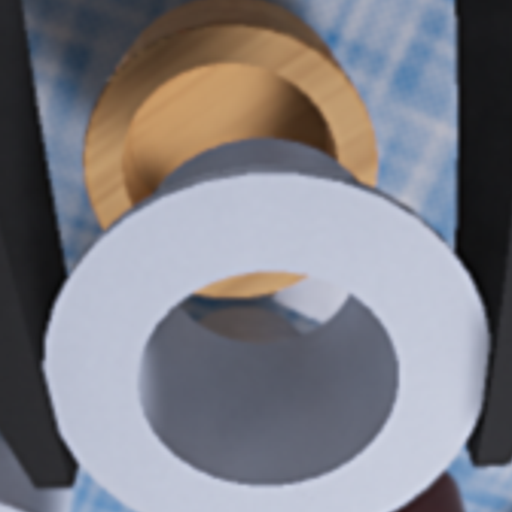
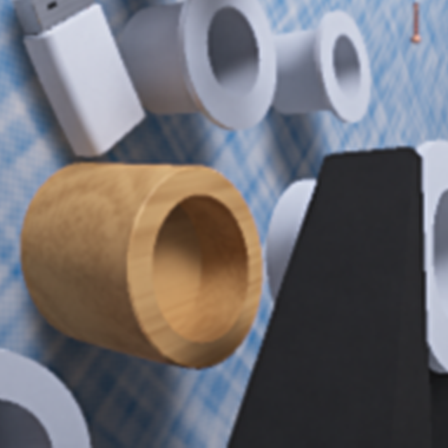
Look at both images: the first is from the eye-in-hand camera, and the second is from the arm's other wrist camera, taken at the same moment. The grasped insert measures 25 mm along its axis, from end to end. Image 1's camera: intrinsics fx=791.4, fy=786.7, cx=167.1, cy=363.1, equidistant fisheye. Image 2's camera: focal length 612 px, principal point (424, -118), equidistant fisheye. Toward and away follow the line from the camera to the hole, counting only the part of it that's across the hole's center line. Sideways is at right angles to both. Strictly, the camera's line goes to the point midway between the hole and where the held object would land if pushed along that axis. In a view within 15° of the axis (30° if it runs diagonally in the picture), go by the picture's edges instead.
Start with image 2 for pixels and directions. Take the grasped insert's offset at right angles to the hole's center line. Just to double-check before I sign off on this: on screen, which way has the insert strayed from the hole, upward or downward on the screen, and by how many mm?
Upward, 3.0 mm
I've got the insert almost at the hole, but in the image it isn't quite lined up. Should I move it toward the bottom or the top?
bottom
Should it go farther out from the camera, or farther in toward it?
Farther out from the camera, 2.7 mm.
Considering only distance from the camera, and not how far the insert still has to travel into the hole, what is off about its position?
It is too close to the camera
